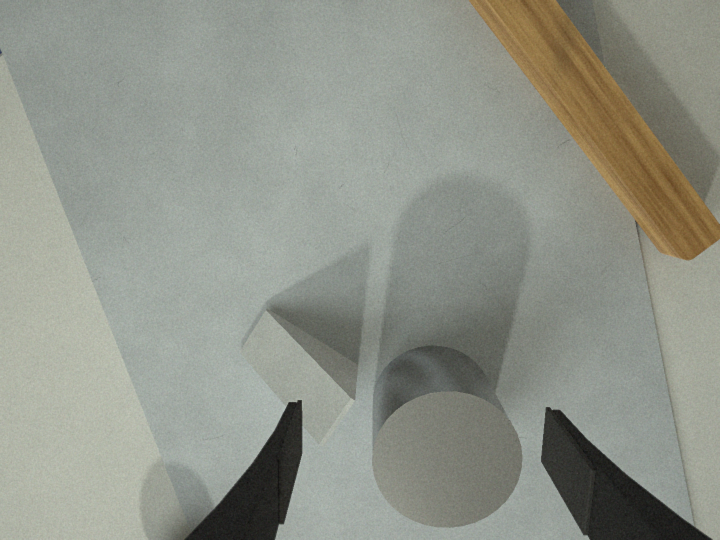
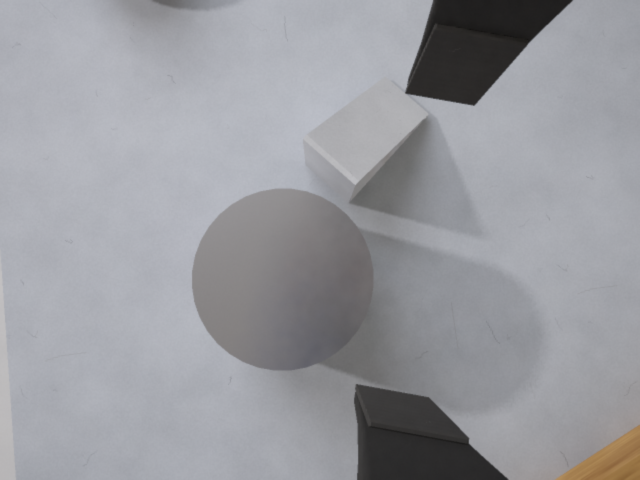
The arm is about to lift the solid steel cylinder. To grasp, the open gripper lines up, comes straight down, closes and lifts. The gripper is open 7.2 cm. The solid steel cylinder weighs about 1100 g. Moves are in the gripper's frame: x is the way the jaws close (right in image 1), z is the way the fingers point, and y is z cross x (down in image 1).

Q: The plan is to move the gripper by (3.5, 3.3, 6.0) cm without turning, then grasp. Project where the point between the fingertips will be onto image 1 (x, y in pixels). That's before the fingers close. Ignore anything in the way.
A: (488, 433)

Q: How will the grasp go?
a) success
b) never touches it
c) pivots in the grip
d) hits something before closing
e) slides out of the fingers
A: d
